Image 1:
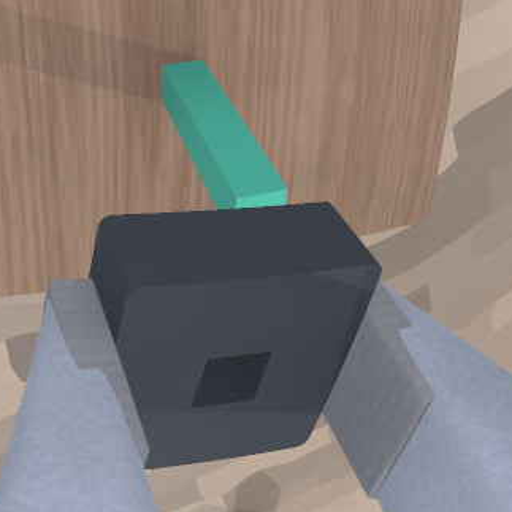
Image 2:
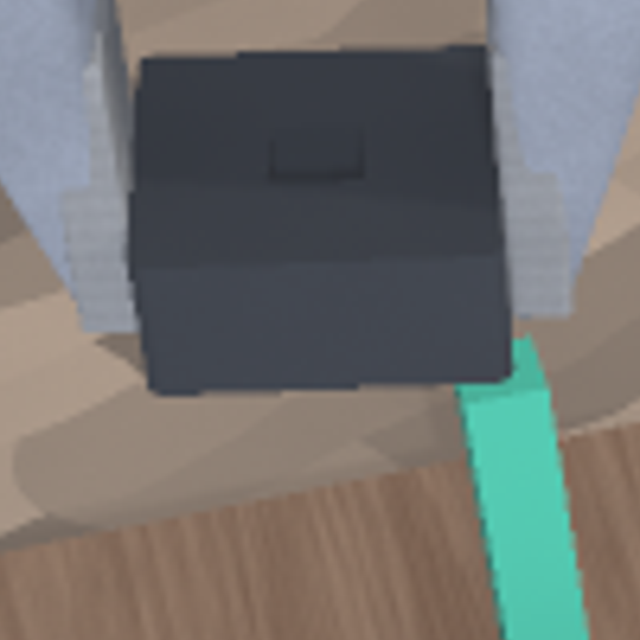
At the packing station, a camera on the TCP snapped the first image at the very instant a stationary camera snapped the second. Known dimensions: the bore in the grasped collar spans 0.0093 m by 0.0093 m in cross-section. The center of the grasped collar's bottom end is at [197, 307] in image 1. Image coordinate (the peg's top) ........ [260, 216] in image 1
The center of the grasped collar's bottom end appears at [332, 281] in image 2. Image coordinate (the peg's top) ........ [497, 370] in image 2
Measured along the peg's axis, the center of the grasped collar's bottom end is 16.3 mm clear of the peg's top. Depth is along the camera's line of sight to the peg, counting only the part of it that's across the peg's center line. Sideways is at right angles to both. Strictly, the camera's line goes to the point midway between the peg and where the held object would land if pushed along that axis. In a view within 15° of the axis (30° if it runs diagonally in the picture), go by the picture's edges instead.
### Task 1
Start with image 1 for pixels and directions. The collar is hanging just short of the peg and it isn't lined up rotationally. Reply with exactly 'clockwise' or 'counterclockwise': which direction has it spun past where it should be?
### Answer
clockwise
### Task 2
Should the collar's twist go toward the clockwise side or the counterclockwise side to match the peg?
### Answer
counterclockwise
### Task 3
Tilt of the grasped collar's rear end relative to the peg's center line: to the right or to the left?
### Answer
Right
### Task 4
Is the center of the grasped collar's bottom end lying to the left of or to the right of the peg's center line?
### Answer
Left
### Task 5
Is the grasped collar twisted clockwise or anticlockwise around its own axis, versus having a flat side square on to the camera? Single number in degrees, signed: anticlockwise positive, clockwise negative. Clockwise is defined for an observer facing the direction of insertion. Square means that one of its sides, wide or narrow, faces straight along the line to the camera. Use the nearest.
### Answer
-31
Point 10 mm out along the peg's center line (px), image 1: [280, 253]
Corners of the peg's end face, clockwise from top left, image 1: [236, 198], [287, 189], [282, 233], [232, 242]
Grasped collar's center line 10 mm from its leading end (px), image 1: [219, 354]
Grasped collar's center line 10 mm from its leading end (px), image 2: [321, 197]
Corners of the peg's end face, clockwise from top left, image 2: [447, 353], [530, 336], [548, 387], [464, 404]
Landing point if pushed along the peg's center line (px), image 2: [359, 410]
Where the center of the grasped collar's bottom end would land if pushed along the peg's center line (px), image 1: [172, 241]
